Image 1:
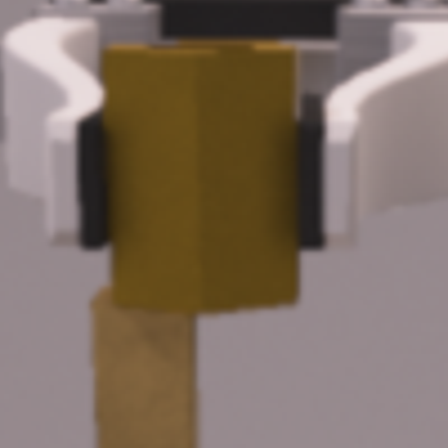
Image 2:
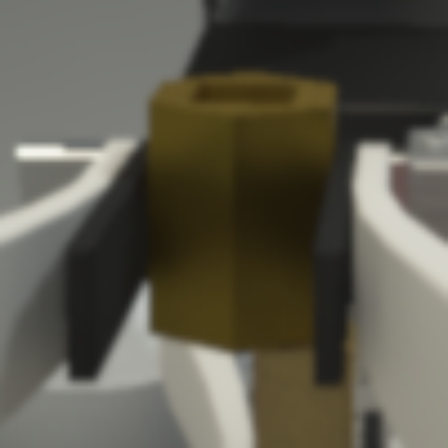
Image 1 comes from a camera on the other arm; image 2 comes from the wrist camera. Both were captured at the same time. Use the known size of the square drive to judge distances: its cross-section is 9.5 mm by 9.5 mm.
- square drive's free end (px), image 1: [144, 294]
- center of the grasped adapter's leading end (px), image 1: [208, 297]
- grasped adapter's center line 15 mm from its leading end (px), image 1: [204, 137]
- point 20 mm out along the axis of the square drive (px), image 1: [138, 82]
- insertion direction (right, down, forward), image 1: [0.00, 0.96, 0.30]
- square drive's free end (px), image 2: [305, 334]
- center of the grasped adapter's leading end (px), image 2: [243, 320]
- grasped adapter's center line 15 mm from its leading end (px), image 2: [243, 174]
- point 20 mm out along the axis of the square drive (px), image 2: [306, 135]
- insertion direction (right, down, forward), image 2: [-0.01, 0.98, 0.20]
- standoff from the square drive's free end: 0.02 cm
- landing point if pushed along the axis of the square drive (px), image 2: [243, 323]
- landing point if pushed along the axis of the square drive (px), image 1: [208, 299]
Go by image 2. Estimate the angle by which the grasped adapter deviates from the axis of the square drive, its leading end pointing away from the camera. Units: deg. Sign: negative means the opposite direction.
0
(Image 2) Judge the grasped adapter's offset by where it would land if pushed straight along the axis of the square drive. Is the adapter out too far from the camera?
Yes
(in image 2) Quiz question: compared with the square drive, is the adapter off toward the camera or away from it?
Away from it
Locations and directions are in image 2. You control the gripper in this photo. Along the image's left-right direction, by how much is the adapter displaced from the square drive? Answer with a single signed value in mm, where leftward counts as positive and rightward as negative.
+6.2 mm
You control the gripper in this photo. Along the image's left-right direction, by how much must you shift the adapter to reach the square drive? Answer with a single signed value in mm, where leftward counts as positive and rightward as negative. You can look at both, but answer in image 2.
-6.2 mm
